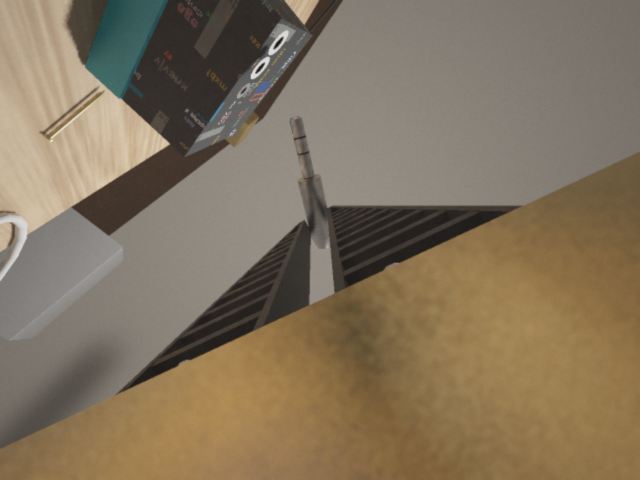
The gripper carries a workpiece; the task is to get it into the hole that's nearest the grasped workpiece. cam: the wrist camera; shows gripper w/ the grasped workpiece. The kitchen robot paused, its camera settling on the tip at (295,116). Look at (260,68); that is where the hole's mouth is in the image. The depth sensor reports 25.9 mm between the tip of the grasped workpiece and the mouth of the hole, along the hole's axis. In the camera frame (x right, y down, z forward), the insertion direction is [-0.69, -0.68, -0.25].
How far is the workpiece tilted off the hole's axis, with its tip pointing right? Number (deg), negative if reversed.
31
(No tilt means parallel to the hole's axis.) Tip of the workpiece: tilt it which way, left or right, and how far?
31° to the left
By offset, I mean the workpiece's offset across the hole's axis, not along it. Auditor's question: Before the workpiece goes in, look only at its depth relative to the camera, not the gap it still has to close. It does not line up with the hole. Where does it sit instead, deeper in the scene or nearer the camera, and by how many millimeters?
Nearer the camera, 2.7 mm
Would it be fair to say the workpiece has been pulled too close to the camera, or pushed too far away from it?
pulled
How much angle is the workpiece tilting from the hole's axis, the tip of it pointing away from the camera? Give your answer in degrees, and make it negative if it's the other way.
-6
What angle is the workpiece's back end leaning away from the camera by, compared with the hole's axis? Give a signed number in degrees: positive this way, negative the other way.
6
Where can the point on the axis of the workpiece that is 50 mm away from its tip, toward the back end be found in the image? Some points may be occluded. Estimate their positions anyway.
(316,212)
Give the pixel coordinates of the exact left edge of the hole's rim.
(255,73)
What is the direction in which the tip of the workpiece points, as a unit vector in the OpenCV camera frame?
[-0.21, -0.89, -0.41]
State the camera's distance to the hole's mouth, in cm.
14.6 cm
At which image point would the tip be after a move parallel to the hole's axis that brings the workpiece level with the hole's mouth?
(254,71)
